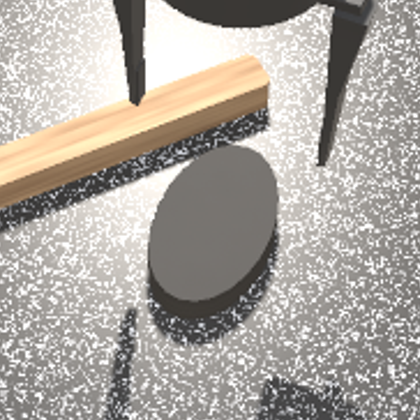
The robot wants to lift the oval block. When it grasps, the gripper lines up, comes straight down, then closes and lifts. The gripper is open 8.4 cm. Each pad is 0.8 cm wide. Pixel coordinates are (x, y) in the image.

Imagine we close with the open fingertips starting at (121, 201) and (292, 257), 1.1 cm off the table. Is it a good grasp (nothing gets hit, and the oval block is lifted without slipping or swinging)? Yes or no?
Yes
